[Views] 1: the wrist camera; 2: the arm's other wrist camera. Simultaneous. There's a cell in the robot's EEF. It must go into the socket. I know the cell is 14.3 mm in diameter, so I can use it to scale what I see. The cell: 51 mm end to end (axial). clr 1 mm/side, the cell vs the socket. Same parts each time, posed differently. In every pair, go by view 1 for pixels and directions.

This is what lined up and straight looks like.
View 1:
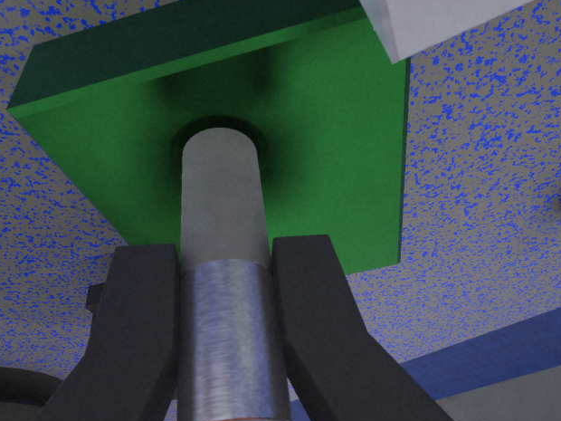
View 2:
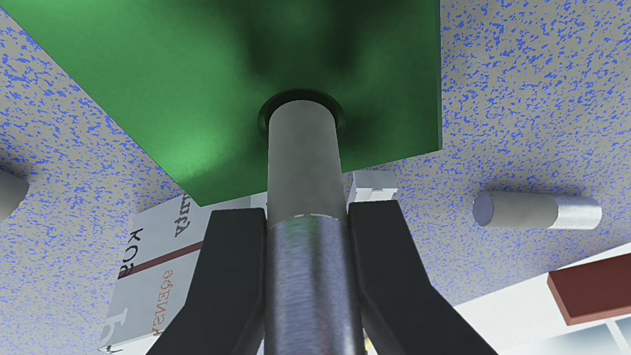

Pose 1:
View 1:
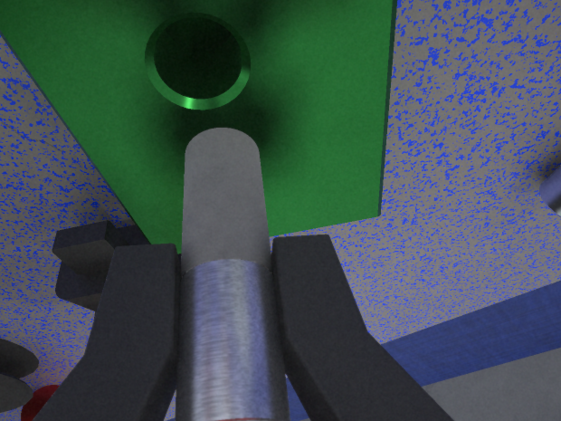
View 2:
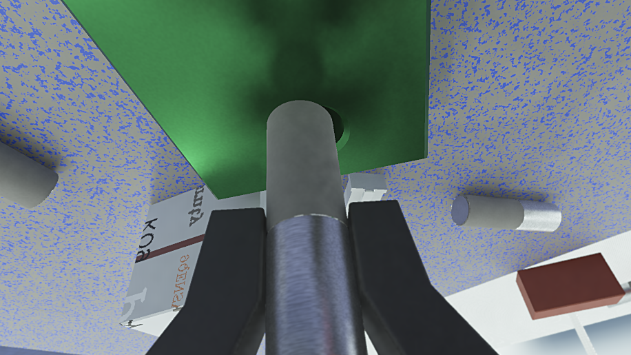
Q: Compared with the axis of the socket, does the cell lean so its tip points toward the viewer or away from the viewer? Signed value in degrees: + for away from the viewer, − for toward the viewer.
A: 0

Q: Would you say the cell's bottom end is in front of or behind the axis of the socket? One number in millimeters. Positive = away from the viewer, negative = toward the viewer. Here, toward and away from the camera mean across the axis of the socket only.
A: 12.3
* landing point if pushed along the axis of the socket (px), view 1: (220, 120)

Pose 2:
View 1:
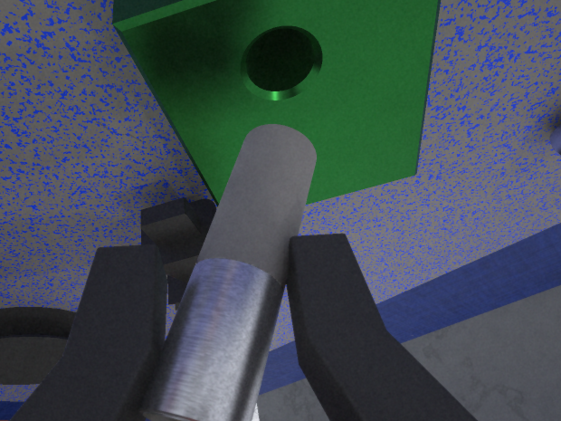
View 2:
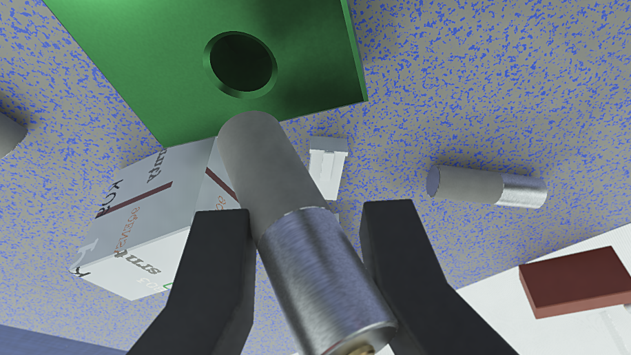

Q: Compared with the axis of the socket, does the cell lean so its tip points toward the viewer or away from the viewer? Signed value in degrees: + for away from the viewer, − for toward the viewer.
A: 7

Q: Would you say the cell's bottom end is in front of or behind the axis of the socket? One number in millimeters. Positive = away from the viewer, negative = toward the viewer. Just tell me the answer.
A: -2.6
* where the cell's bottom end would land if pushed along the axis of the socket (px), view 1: (257, 63)

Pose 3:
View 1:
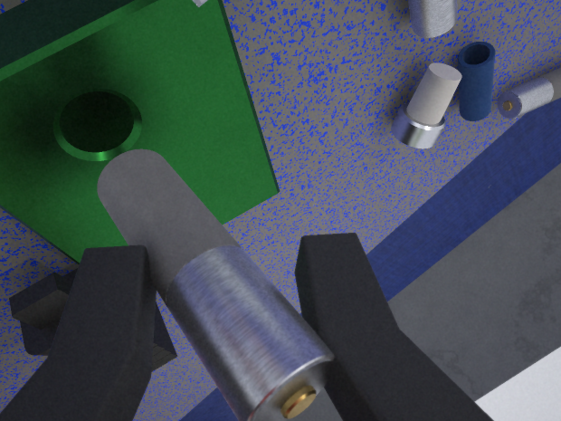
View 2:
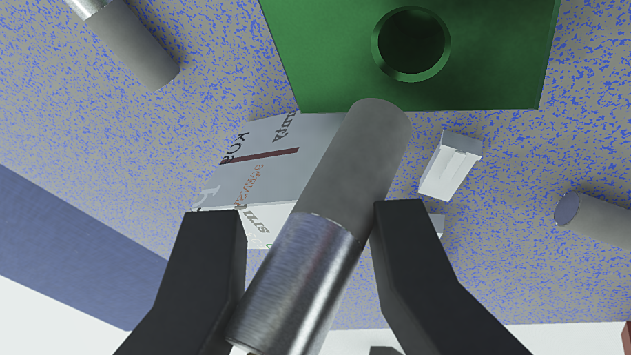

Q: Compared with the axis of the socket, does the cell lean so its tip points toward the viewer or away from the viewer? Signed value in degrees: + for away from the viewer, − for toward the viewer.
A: 5

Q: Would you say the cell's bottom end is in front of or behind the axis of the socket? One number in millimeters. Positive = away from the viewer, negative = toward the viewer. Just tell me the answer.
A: -4.1
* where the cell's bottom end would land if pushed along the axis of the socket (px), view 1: (102, 110)
